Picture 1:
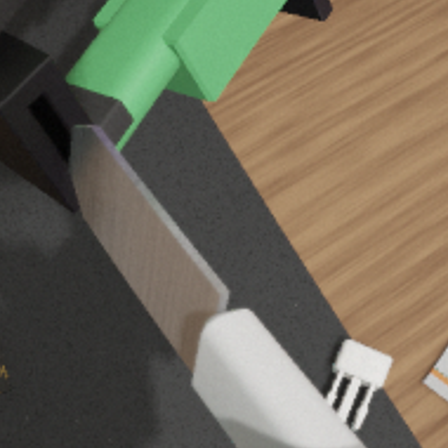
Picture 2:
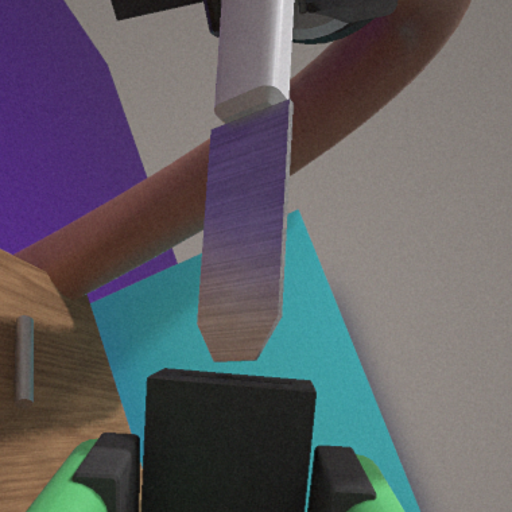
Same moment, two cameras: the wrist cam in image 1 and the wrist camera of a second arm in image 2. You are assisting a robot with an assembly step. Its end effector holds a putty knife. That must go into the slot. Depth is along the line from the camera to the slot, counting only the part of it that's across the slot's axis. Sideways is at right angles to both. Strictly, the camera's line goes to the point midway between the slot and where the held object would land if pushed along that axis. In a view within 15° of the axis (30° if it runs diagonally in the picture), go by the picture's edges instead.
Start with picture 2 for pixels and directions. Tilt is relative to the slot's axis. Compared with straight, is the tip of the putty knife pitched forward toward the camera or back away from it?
The tip is pitched forward toward the camera.
